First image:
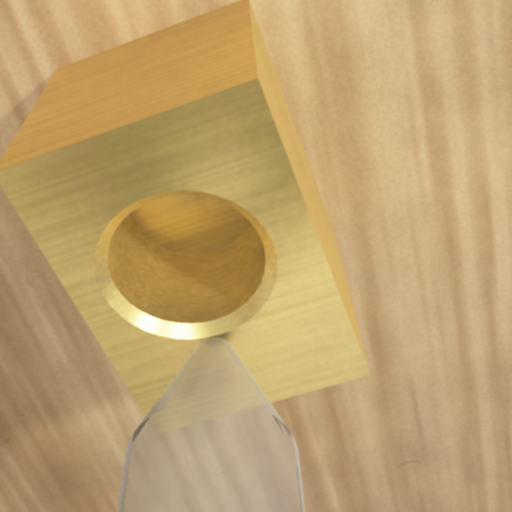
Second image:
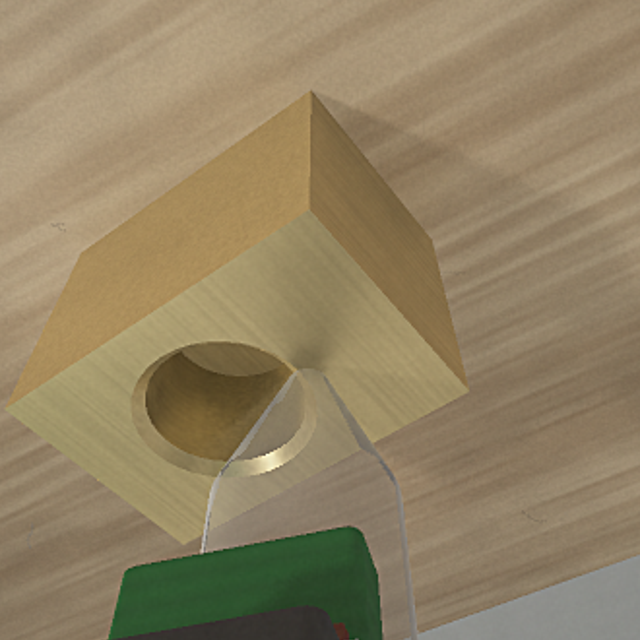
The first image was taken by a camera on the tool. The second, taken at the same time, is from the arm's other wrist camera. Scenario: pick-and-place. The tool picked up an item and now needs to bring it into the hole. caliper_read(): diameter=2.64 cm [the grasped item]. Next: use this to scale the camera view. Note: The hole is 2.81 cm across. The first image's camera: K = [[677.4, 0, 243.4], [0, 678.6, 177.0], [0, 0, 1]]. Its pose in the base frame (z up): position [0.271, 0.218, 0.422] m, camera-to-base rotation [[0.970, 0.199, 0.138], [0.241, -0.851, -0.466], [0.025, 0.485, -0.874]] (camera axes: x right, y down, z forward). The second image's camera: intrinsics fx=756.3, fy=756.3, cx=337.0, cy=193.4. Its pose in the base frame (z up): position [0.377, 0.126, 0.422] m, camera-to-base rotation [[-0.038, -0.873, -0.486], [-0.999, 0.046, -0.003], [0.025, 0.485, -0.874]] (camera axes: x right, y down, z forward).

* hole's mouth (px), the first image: (186,269)
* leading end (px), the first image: (214,350)
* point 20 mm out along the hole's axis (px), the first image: (179,350)
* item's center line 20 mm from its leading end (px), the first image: (212,440)
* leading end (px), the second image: (308,383)
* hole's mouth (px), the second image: (224,413)
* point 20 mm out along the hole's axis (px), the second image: (210,512)
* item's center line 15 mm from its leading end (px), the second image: (306,455)
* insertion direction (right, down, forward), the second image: [-0.02, -0.49, 0.87]
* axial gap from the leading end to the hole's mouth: 2.7 mm
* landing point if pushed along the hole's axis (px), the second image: (308,372)
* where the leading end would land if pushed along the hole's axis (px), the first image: (214,340)
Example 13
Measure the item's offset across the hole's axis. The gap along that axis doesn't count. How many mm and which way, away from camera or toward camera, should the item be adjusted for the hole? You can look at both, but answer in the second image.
10.5 mm away from the camera.
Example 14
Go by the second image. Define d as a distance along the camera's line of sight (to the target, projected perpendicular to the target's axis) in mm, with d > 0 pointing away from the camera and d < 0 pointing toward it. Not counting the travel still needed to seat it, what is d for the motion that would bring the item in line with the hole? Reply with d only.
10.5
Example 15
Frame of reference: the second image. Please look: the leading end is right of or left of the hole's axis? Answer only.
right
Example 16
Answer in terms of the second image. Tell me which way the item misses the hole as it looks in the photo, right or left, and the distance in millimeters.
Right, 13.6 millimeters
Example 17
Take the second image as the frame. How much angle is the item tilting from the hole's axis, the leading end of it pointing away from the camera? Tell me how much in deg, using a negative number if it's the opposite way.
0
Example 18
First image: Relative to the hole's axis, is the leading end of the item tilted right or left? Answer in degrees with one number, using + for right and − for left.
0
